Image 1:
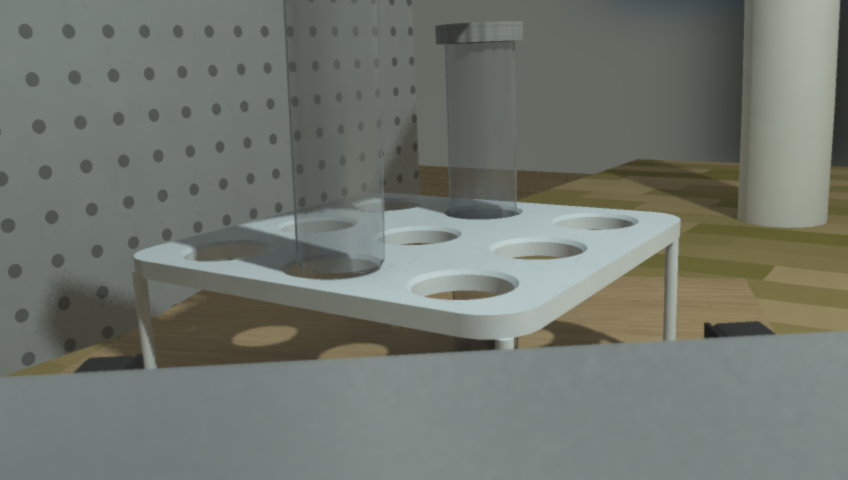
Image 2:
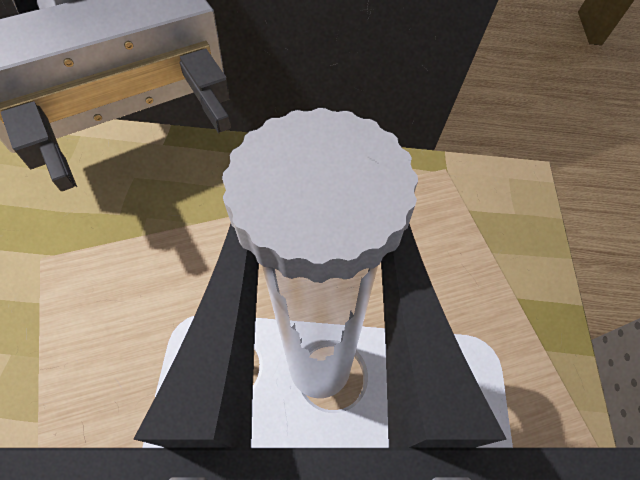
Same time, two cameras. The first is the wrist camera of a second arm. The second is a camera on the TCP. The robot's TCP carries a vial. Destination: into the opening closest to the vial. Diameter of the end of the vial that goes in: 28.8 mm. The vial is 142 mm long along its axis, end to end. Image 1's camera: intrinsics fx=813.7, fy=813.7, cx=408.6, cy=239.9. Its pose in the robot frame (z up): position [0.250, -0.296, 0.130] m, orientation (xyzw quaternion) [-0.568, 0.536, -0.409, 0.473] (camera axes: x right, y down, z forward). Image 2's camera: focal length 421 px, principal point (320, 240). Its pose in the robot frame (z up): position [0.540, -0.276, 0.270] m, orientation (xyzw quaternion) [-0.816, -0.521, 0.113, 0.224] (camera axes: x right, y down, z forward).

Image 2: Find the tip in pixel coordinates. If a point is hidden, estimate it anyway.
(320, 367)
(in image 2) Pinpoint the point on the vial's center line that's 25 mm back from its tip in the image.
(320, 352)
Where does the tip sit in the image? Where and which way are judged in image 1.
(341, 262)
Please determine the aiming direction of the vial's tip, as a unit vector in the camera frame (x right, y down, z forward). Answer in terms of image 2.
[0.00, 0.51, 0.86]
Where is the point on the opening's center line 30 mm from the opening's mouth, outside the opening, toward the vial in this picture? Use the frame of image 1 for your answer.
(326, 175)
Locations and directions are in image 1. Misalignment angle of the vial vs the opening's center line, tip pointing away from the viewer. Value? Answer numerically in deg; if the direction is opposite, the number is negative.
3
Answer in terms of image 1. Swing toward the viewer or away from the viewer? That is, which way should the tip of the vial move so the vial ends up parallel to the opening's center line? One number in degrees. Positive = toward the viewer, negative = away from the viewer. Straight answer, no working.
3
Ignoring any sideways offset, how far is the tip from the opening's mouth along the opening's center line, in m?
0.002 m
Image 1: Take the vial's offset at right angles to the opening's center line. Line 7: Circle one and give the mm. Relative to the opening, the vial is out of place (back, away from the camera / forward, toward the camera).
Forward, toward the camera, 6 mm
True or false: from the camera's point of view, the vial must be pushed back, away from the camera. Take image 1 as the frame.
True
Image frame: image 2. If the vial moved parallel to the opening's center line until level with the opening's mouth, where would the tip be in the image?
(319, 368)
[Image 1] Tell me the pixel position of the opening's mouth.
(332, 265)
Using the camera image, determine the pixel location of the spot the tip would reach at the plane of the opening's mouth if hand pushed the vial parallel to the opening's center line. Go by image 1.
(341, 269)
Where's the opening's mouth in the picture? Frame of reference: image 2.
(332, 375)
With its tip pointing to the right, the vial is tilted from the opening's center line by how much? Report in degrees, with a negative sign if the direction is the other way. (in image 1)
-1
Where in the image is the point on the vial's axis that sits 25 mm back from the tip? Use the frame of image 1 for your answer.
(338, 187)
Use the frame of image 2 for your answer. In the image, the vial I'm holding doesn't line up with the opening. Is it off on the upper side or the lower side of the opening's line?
upper
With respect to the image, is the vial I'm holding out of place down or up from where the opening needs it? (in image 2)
up
